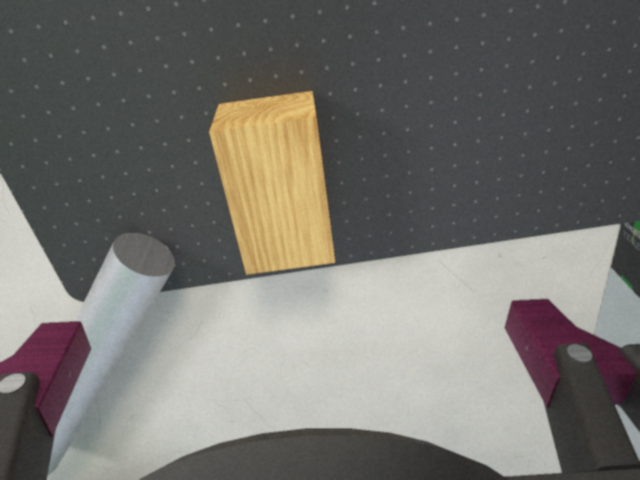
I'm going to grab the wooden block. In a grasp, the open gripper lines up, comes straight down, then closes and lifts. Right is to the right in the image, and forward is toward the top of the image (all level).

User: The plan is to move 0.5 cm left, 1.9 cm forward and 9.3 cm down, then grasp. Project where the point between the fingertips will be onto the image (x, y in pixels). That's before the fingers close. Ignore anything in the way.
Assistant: (280, 115)

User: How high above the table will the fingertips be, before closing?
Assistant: 1.6 cm

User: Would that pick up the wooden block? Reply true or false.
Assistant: true
